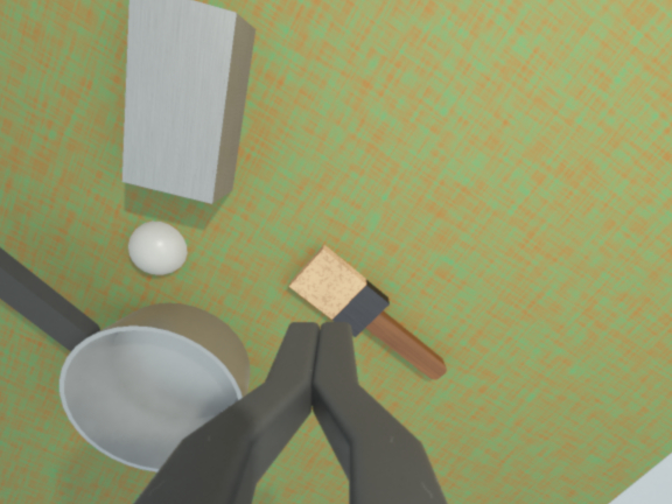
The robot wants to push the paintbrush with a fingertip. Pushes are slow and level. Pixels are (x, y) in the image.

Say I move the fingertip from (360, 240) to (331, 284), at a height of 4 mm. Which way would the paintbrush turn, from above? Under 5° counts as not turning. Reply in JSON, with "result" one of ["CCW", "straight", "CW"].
{"result": "CCW"}
